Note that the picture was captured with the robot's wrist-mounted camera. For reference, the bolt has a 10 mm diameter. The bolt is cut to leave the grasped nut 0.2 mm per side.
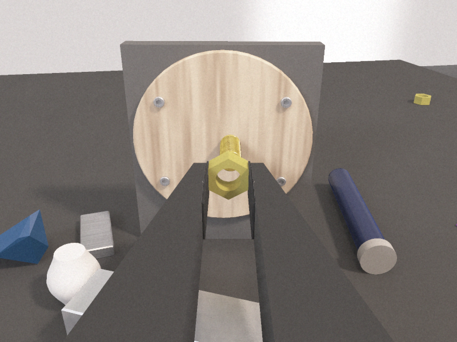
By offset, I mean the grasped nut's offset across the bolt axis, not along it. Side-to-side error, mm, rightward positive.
-0.9 mm
